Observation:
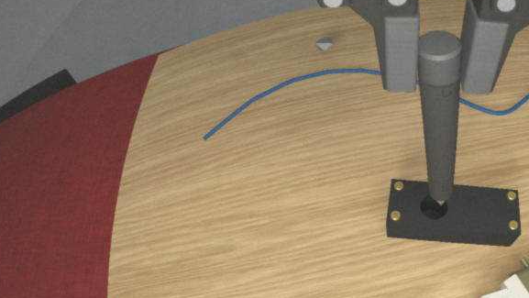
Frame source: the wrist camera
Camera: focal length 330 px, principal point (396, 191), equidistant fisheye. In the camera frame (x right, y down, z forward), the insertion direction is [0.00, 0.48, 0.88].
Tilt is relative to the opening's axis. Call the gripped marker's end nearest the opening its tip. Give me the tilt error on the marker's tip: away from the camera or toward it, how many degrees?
Away from the camera, 7°

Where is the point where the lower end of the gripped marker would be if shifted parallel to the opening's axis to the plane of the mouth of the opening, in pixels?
(439, 207)

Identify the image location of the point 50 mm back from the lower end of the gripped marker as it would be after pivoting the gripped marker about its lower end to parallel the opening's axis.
(452, 158)

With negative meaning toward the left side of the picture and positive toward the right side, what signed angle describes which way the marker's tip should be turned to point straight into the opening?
-5°

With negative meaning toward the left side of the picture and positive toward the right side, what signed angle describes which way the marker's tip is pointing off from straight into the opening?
+5°

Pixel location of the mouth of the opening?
(434, 206)

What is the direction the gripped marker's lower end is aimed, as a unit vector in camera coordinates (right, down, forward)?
[0.12, 0.40, 0.91]

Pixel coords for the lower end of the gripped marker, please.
(440, 203)

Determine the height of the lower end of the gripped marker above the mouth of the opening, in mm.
5.5 mm
